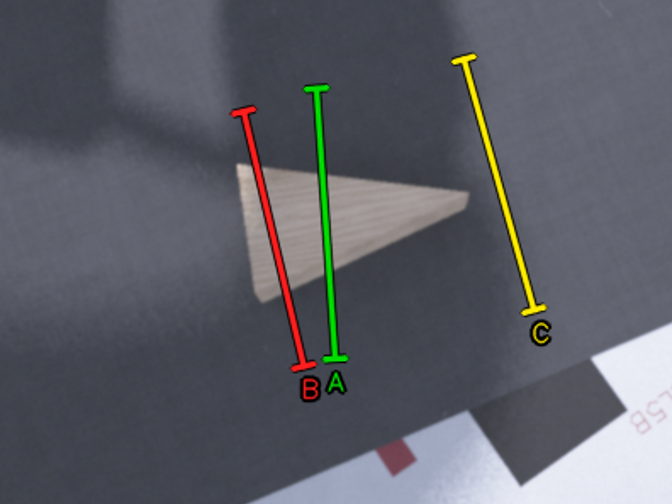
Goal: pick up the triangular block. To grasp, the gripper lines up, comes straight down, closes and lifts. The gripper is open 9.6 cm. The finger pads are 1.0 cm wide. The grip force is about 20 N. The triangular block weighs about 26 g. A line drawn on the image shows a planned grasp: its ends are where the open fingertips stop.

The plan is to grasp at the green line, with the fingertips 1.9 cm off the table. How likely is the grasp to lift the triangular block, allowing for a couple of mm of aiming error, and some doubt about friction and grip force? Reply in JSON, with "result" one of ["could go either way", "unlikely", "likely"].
{"result": "likely"}
